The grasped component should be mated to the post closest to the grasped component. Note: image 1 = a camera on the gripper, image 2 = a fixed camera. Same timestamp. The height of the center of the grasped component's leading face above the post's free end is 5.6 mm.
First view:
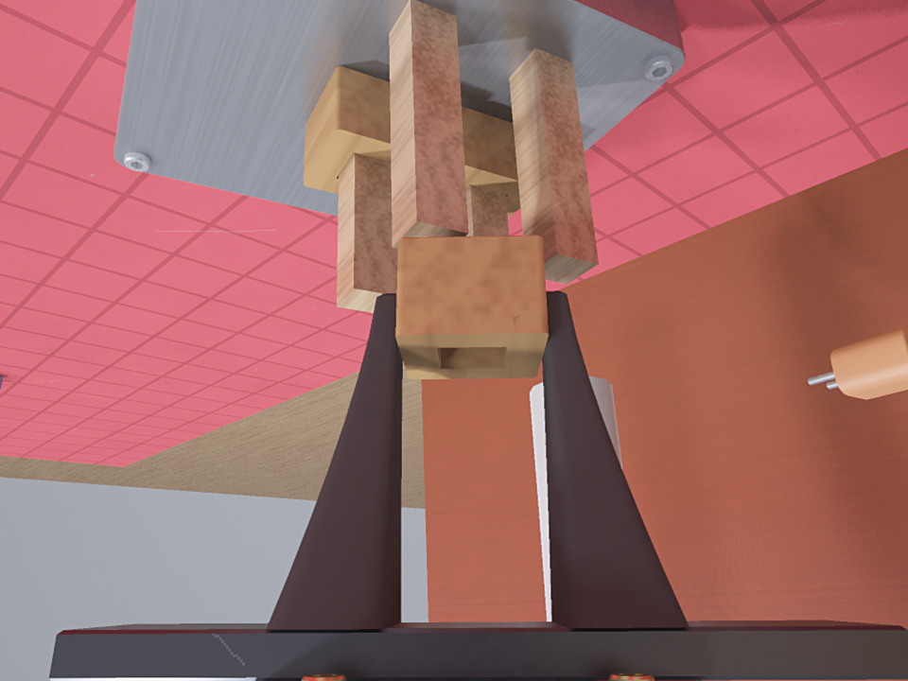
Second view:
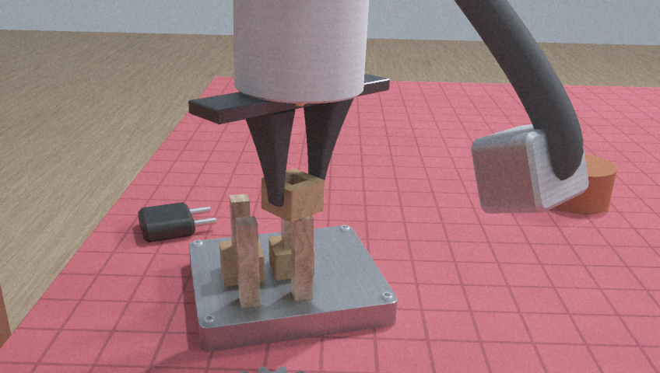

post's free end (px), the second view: (302, 215)
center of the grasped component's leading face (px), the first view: (470, 267)
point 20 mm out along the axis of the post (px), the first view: (433, 350)
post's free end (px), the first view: (429, 240)
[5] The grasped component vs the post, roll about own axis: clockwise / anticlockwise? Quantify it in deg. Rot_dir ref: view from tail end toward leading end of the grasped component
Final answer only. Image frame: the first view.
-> anticlockwise, 30.4°
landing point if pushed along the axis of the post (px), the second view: (292, 219)
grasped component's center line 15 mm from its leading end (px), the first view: (472, 351)
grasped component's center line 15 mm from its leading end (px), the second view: (292, 181)
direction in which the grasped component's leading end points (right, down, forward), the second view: [-0.04, 0.93, 0.37]
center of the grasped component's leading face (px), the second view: (292, 209)
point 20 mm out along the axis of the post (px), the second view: (302, 179)
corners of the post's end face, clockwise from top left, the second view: (290, 212), (309, 210), (313, 218), (294, 220)
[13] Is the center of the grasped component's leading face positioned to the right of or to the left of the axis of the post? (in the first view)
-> right
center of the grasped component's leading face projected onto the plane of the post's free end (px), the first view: (469, 238)
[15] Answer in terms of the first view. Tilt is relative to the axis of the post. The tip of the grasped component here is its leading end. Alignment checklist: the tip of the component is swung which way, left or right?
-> right
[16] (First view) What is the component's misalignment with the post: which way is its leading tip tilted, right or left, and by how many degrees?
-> Right, 2.2 degrees
